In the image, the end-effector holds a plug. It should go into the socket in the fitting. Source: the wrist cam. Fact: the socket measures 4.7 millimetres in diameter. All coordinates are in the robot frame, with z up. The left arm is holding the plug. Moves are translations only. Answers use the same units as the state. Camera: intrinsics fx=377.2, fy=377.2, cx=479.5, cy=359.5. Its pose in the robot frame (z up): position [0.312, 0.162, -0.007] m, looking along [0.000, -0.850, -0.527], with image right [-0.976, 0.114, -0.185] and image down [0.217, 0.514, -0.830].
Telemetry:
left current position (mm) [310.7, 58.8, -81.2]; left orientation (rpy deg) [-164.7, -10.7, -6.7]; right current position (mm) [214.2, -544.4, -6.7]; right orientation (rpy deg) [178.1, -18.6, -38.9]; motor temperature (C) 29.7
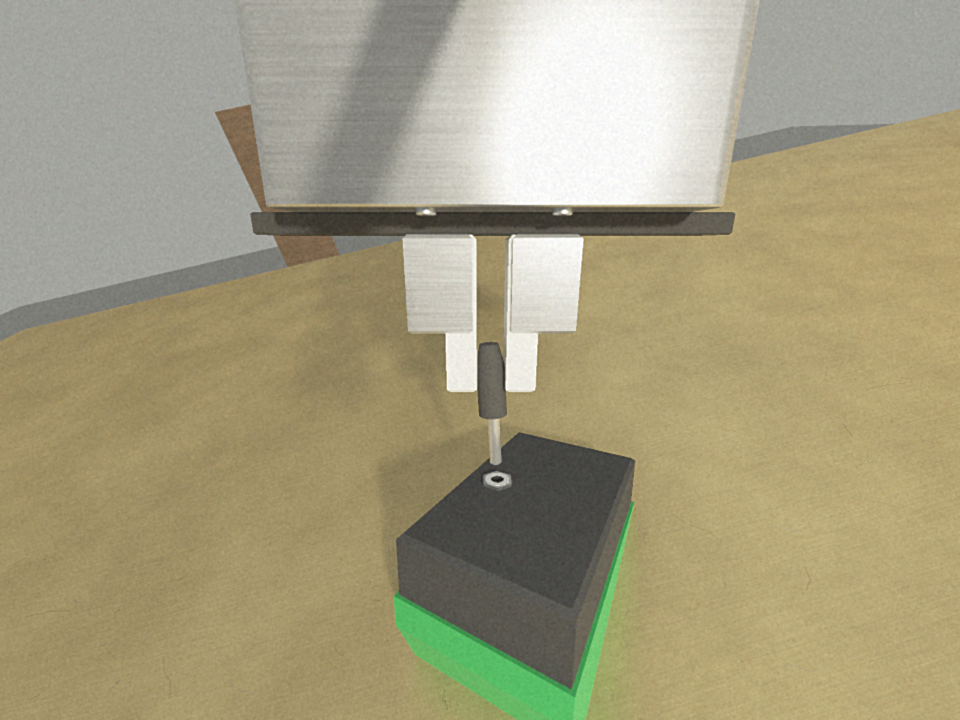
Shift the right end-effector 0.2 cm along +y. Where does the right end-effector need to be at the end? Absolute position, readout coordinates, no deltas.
[214.2, -542.4, -6.7]

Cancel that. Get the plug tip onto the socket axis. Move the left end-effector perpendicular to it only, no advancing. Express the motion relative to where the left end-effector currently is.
[-0.5, 0.2, 0.0]
